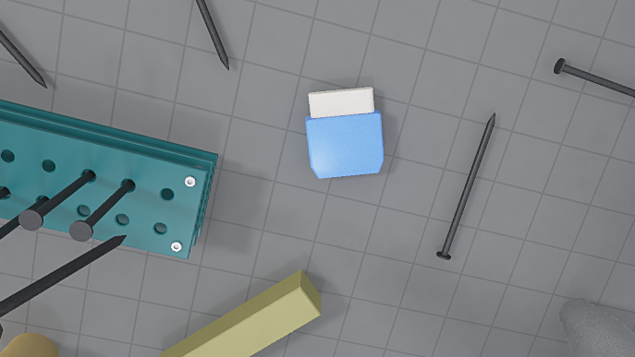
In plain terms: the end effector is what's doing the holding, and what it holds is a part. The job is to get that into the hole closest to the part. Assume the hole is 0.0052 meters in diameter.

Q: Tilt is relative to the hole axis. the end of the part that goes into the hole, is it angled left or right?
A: right
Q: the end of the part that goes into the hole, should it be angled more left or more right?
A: left
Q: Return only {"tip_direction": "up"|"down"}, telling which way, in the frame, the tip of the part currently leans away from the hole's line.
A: {"tip_direction": "down"}
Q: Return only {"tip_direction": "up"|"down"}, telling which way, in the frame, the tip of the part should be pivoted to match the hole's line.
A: {"tip_direction": "up"}
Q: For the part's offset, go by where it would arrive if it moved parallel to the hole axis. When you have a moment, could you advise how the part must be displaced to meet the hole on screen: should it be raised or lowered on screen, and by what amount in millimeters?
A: Lowered, 4 mm
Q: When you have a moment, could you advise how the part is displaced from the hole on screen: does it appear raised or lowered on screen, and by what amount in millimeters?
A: Raised, 4 mm
